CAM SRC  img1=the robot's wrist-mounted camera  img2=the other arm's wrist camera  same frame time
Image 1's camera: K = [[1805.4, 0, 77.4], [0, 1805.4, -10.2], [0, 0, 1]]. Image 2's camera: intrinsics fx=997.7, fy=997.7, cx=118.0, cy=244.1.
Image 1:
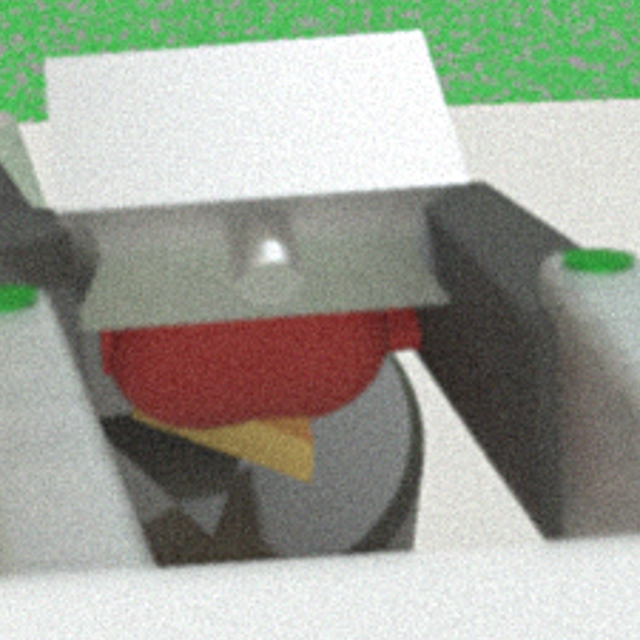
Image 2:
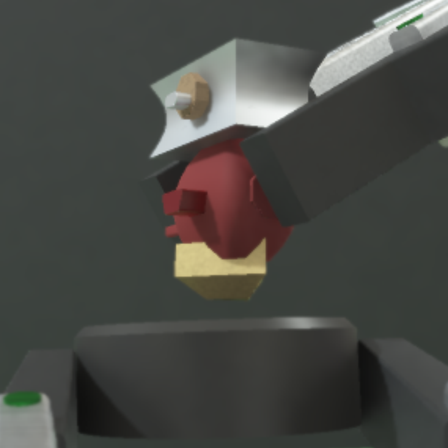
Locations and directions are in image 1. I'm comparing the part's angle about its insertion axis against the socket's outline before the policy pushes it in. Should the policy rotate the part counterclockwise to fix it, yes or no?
No.
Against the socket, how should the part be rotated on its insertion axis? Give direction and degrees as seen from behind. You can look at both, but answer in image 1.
Clockwise 23.5°
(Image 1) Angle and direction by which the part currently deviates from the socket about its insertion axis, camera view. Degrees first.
23.5° counterclockwise
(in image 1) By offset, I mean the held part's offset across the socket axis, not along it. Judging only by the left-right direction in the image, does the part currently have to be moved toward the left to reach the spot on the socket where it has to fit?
Yes
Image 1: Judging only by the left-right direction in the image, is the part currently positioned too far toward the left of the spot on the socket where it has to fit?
No
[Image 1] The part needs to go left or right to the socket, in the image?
Left
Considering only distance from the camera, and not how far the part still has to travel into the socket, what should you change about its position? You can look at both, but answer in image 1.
Move it farther from the camera
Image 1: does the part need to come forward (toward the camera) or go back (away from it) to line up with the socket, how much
back, 1.7 mm
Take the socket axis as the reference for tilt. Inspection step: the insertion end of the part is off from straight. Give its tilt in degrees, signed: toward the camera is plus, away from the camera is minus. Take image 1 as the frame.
-2.5°
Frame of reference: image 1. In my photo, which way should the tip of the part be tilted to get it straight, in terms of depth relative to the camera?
Toward the camera
